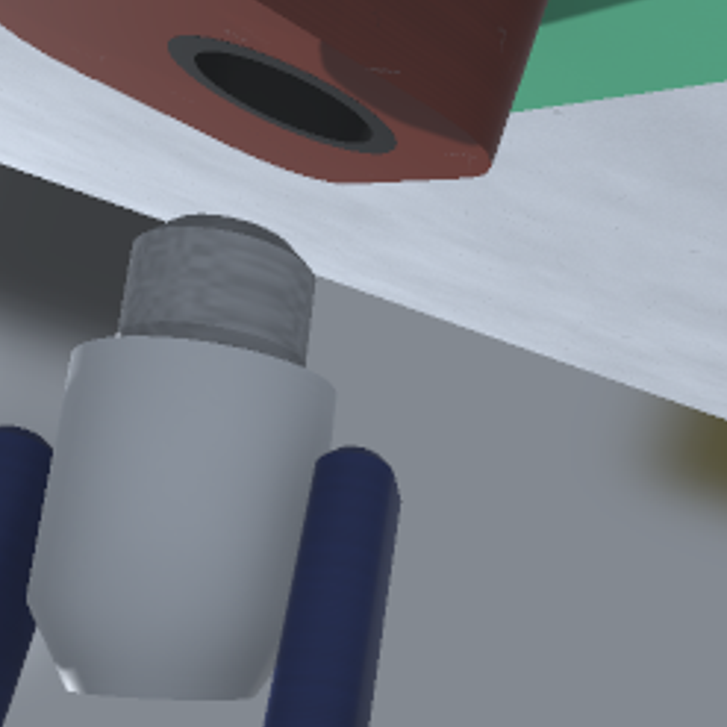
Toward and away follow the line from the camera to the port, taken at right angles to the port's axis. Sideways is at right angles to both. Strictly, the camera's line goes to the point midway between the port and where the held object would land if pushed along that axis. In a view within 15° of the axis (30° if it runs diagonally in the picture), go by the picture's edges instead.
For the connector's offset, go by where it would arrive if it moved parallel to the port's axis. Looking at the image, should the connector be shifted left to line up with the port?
No
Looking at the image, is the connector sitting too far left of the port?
Yes
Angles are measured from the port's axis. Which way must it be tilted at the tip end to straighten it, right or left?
right
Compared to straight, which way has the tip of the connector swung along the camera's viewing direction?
Away from the camera
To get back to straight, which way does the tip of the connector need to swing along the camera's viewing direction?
Toward the camera
